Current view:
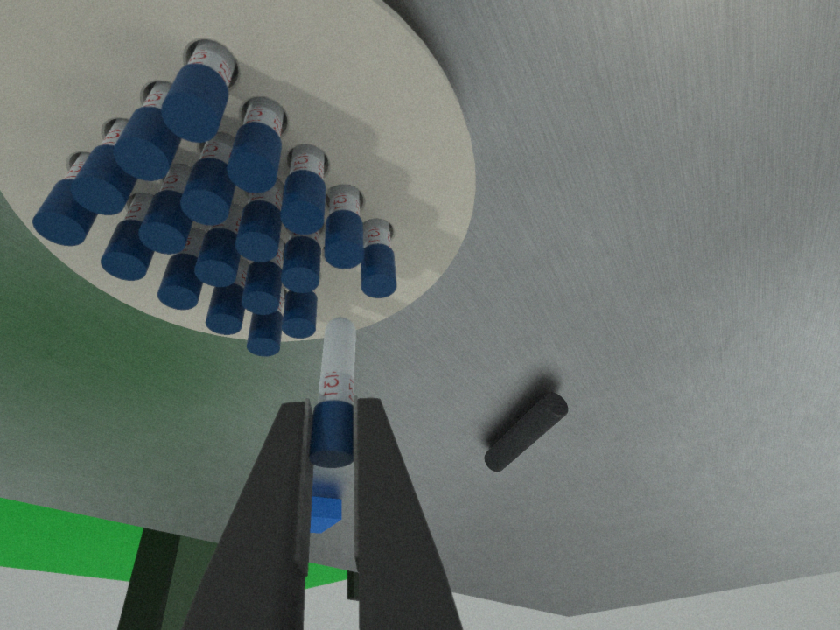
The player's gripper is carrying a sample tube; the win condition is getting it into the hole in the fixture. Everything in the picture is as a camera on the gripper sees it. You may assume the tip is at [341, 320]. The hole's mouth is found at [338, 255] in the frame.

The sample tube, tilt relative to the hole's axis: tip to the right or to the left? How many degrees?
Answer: right, 3°

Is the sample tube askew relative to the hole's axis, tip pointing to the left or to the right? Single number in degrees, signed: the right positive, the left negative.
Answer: 3

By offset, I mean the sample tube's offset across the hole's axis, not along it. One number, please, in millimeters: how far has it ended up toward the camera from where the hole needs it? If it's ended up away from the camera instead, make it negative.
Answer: +2.7 mm
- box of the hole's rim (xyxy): [321, 242, 355, 267]
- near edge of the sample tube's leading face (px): [341, 316]
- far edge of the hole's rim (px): [338, 267]
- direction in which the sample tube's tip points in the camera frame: [-0.05, -0.77, 0.63]
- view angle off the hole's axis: 43°
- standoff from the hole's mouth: 28.1 mm
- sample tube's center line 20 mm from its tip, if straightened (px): [340, 385]
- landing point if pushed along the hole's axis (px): [342, 248]
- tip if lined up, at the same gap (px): [336, 326]
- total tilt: 3°
